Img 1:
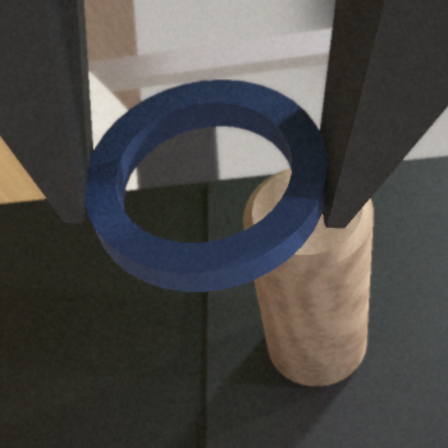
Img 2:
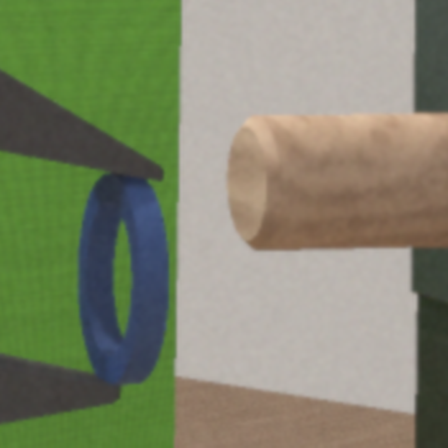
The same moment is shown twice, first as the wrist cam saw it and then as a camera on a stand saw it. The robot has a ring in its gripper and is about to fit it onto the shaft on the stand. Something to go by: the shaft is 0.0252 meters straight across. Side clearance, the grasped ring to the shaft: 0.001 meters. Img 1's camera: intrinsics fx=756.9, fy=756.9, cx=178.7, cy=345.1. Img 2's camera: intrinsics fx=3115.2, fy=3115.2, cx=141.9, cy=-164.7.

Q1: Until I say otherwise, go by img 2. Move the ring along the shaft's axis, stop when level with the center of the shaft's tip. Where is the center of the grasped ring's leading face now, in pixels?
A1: [271, 274]

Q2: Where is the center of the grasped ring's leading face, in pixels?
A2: [136, 278]

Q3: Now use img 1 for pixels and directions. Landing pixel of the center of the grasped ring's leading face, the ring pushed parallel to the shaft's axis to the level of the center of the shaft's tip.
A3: [229, 277]

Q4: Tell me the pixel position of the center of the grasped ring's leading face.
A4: [207, 191]

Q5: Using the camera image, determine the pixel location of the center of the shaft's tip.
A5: [306, 209]

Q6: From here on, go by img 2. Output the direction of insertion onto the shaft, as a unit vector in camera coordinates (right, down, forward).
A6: [0.95, 0.02, 0.31]

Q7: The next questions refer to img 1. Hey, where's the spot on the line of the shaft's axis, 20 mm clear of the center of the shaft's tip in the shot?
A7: [301, 137]

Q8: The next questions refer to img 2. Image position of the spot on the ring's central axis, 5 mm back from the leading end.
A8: [110, 278]

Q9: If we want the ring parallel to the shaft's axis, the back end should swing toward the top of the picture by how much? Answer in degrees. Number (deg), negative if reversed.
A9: -1

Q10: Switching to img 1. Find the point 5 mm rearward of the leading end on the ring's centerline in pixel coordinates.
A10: [202, 171]

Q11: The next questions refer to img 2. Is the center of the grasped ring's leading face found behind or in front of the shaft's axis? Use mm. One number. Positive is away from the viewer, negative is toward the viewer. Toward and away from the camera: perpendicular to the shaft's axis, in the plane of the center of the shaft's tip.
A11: -12

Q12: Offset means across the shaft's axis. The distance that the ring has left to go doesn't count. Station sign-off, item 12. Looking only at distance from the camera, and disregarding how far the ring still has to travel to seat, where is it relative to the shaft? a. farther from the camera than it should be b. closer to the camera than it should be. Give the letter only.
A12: b

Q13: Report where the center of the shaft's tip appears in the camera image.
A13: [246, 183]

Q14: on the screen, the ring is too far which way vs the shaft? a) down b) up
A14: a
